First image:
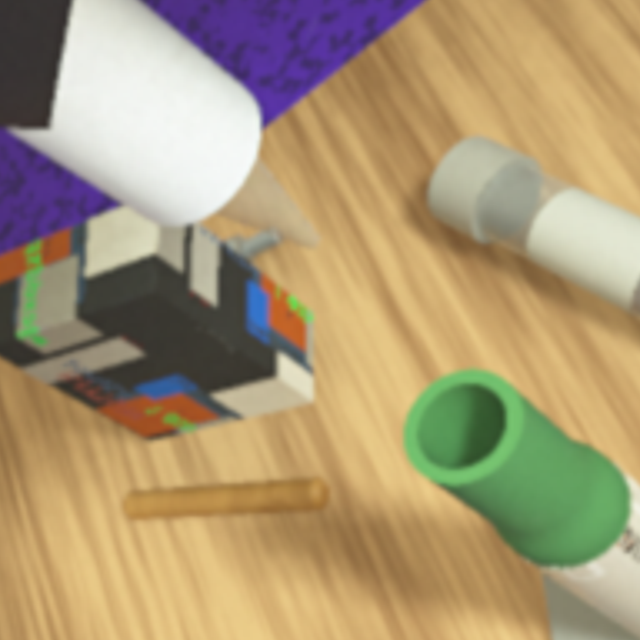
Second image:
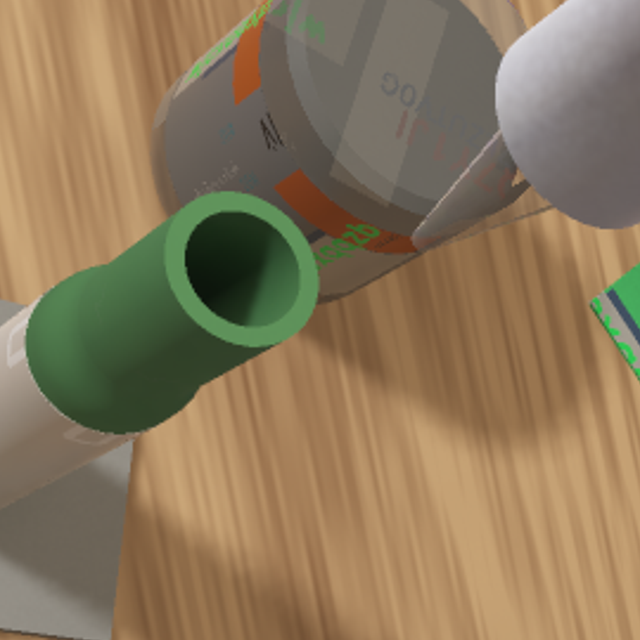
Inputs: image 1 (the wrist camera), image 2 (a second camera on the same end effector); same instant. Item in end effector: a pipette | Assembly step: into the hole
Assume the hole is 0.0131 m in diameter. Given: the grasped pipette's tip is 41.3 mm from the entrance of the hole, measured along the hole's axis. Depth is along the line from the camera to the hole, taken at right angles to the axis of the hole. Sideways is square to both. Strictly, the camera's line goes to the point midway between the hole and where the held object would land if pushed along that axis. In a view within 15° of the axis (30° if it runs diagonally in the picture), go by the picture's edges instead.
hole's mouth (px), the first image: [461, 426]
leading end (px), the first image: [312, 240]
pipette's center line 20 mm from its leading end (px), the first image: [222, 175]
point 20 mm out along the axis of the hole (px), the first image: [396, 374]
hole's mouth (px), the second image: [243, 269]
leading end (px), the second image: [421, 241]
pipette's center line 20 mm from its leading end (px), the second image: [545, 156]
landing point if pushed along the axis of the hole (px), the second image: [230, 350]
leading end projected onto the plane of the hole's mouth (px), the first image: [456, 365]
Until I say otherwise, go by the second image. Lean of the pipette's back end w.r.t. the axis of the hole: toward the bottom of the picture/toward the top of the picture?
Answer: up
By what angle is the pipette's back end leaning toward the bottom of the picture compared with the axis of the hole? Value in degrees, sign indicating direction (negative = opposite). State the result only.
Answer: -3
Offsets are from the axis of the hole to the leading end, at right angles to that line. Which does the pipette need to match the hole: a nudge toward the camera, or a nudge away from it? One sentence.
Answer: It needs a nudge away from the camera.
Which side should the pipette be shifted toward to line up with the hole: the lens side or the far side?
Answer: the far side
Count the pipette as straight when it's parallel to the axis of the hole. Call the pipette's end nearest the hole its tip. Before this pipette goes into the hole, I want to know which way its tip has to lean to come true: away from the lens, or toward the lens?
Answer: Away from the lens
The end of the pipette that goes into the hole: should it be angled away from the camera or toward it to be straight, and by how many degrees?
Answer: Away from the camera, 3°
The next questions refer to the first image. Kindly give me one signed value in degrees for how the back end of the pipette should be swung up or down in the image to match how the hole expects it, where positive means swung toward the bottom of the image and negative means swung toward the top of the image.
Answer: -3°
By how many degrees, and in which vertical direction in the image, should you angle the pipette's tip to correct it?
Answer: 3° down
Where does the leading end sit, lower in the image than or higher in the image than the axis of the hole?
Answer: higher
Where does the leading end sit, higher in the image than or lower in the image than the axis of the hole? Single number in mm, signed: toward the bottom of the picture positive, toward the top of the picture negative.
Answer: -6.0
